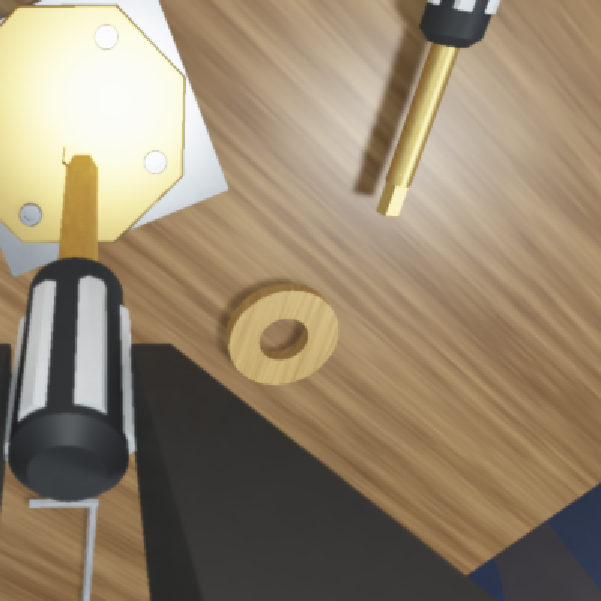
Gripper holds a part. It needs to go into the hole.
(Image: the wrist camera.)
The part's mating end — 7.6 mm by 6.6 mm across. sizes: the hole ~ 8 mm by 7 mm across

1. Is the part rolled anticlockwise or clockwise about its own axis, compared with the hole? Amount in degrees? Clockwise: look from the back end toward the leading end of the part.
clockwise, 23 degrees
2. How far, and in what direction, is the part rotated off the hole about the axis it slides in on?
23 degrees clockwise
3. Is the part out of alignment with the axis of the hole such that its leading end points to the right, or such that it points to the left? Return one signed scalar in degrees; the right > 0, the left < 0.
-1
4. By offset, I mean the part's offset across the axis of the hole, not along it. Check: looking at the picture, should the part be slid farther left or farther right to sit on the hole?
Farther left
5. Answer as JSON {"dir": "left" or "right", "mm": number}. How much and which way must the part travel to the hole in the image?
{"dir": "left", "mm": 1.5}
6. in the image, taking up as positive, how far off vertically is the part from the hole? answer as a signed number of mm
-1.8 mm
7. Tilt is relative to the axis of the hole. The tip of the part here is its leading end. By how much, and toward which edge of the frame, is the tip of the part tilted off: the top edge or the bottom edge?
21° toward the top edge
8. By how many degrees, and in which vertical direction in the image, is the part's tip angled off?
21° up
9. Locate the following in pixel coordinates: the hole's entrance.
x=76, y=156
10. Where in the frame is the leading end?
x=82, y=166
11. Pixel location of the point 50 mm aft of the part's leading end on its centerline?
x=76, y=284
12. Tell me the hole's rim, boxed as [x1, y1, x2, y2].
[61, 140, 92, 172]
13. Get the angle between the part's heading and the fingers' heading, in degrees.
14 degrees
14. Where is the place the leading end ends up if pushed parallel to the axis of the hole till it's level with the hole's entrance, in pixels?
x=83, y=164
